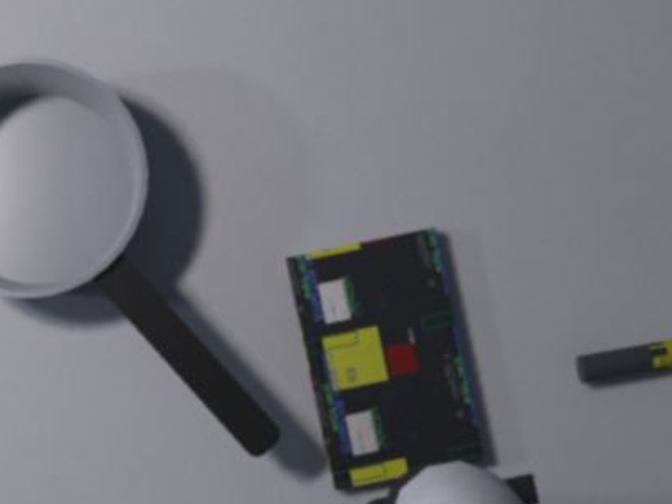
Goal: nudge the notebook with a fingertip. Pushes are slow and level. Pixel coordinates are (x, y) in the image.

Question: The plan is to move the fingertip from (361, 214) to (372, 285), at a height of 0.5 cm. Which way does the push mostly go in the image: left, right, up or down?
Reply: down

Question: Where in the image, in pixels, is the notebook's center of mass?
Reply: (384, 358)

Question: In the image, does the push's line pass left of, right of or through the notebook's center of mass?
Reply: Through it

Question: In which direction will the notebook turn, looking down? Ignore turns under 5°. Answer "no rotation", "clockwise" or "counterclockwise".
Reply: no rotation
